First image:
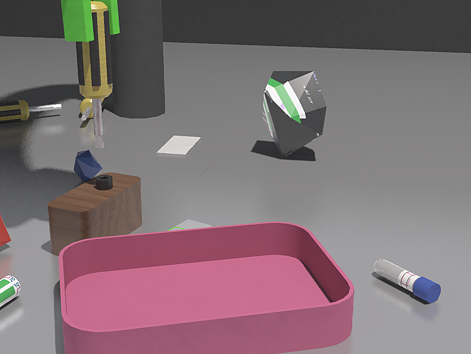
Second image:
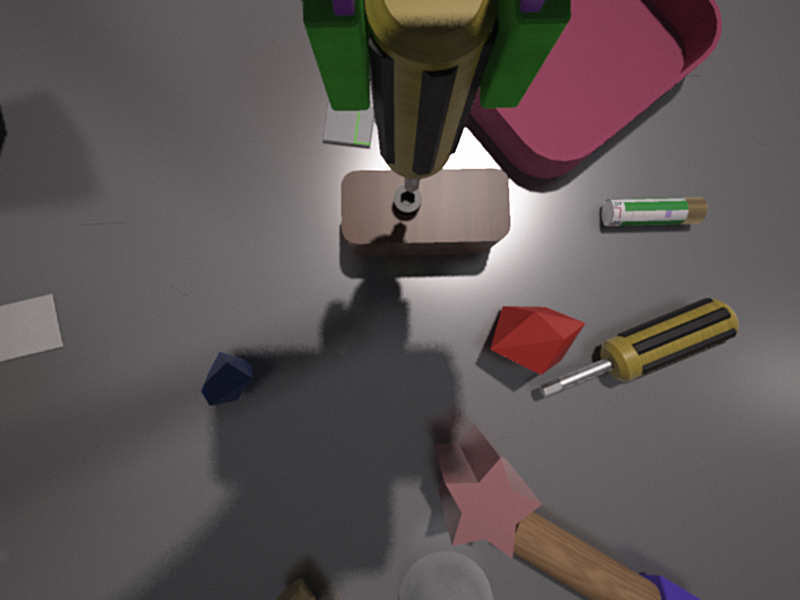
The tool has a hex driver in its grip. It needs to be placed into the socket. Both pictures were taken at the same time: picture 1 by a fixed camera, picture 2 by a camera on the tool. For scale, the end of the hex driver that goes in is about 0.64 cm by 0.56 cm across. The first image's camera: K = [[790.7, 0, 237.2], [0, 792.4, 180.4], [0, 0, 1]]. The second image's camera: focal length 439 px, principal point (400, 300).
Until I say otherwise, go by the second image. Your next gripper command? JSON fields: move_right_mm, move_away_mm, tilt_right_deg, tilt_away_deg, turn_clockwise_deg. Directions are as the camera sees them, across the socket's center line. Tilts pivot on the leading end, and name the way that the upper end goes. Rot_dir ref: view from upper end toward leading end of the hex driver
{"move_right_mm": -1.0, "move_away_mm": 1.5, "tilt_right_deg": 0, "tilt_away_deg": 0, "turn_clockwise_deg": 0}
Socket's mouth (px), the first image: (103, 177)
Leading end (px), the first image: (99, 147)
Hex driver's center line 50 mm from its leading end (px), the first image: (95, 80)
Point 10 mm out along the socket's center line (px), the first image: (102, 164)
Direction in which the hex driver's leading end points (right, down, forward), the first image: [0.00, 0.94, 0.34]
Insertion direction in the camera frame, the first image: [0.00, 0.94, 0.34]
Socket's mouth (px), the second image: (407, 198)
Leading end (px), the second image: (411, 185)
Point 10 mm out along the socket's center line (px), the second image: (408, 191)
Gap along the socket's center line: 23.4 mm
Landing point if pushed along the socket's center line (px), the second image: (409, 201)
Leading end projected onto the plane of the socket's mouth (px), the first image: (101, 177)
